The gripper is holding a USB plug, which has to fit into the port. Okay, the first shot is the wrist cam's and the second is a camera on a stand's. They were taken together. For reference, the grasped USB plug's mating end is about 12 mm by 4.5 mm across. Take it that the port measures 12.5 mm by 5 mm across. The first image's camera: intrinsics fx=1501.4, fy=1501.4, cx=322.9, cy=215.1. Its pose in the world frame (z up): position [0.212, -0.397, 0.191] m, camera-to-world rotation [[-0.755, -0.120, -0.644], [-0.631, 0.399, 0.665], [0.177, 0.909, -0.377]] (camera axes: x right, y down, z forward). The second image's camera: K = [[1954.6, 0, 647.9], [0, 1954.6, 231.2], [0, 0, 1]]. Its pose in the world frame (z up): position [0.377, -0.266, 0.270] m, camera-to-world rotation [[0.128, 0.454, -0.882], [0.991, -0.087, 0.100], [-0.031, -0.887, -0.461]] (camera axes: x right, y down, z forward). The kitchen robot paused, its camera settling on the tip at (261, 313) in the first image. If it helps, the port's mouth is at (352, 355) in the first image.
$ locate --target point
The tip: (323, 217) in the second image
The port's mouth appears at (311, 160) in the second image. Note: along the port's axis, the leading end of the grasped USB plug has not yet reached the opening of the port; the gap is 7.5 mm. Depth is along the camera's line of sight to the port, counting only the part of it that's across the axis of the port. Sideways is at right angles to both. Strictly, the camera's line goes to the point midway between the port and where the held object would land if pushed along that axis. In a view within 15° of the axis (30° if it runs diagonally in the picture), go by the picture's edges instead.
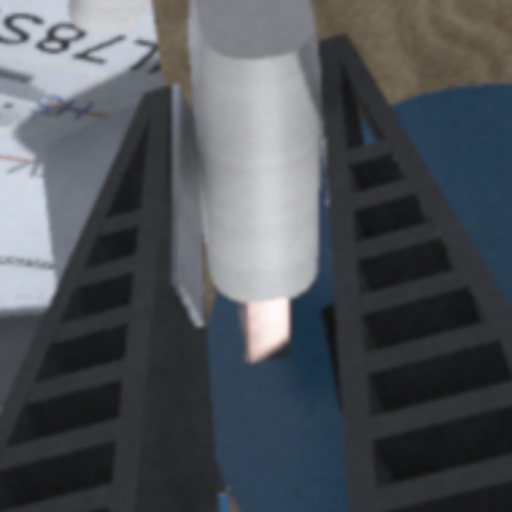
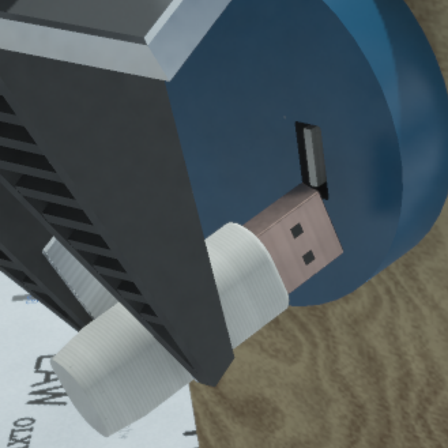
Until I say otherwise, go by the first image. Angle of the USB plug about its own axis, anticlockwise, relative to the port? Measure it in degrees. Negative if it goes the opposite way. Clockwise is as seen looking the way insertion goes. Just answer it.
+1
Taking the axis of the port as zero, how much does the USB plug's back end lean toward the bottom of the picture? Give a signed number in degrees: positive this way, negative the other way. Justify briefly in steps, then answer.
Tip at (261, 313)
30 mm back along its center line: (255, 119)
If it were straight, that would be at (168, 218)
The difference has a component of 103.3 px toward the top of the picture
At about 10.54 px/mm, that's 103.3 / 10.54 = 9.8 mm
Its back end leans asin(9.8 / 30) = 19° that way, so its tip points toward the bottom of the picture
=> -19
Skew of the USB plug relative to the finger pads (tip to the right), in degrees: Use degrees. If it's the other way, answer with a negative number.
-18
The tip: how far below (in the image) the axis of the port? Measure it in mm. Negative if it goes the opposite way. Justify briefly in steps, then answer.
Tip at (261, 313), port at (352, 355)
Gap along the axis ≈ 7.5 mm
Pushed straight in, it lands at (279, 332)
Its miss has a component of 26.8 px toward the top of the picture
Scale that way ≈ 8.91 px/mm
Offset = 26.8 / 8.91 = 3.0 mm
=> -3.0
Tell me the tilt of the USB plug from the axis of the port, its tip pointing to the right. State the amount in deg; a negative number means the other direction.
-13
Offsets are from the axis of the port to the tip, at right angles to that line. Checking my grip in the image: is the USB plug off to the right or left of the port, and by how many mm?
Left, 8.1 mm
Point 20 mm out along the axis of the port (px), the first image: (307, 302)
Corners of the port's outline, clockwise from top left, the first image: (320, 306), (363, 295), (385, 405), (340, 415)
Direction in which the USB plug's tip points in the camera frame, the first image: [-0.02, 0.63, 0.78]
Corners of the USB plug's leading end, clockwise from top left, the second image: (301, 181), (319, 191), (345, 252), (327, 242)
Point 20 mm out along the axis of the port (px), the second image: (225, 214)
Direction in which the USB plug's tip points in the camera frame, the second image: [0.69, -0.57, 0.45]
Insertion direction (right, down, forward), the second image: [0.49, -0.42, 0.77]
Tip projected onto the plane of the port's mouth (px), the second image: (354, 196)
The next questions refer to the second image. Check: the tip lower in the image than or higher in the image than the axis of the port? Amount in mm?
Lower, 8.0 mm
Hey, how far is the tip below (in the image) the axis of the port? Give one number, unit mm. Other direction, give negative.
+8.0
